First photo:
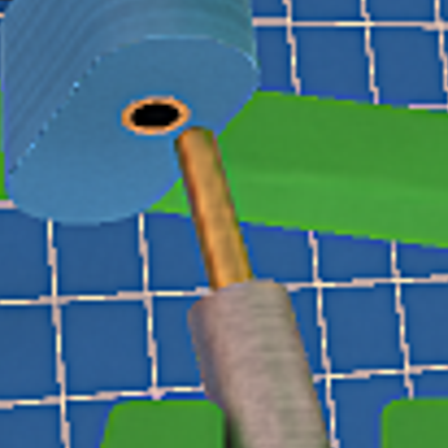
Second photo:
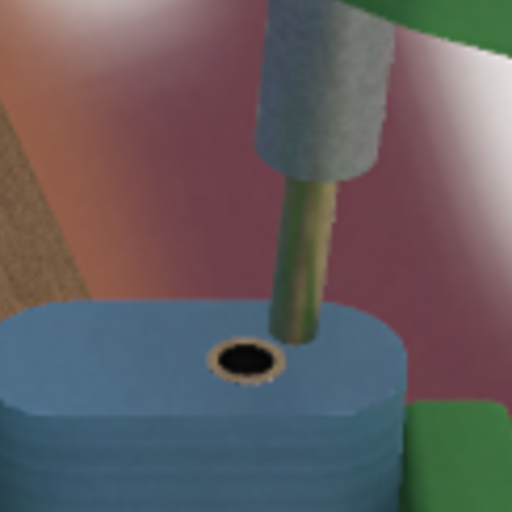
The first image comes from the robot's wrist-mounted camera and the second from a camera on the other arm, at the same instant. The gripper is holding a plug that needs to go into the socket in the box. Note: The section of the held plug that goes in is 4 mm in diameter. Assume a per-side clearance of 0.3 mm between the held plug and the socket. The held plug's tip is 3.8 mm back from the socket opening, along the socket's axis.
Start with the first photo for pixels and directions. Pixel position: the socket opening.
(155, 115)

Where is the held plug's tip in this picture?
(193, 134)

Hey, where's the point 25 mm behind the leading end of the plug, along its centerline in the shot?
(257, 378)

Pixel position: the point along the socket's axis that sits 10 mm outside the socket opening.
(163, 208)

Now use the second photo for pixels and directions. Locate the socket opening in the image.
(246, 360)

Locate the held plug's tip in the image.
(291, 334)

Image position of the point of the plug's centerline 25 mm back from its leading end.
(325, 64)

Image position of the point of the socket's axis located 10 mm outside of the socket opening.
(248, 254)

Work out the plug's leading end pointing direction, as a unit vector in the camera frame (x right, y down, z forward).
[-0.06, 0.84, 0.53]

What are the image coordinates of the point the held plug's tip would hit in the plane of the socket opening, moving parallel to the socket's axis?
(290, 374)

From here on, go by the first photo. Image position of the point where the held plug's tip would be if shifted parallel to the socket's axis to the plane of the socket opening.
(189, 99)

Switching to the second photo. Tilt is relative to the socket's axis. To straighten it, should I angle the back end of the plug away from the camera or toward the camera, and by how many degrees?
Away from the camera, 6 degrees

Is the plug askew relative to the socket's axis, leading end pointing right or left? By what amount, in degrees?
Left, 4°

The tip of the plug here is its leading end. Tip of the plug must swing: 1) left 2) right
2

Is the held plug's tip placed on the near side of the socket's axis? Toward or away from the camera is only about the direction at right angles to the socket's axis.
Yes

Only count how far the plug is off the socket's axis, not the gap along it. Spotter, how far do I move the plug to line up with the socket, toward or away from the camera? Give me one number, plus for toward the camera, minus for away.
-2 mm
